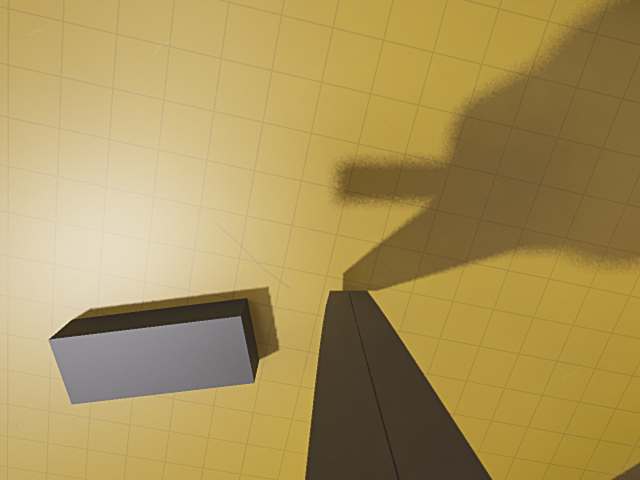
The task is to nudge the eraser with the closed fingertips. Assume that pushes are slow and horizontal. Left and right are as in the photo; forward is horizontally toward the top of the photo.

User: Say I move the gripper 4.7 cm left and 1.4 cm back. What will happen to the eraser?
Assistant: It slides along with almost no turn.

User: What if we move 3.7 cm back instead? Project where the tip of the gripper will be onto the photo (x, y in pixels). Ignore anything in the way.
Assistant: (345, 401)

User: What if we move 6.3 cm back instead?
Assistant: (344, 464)
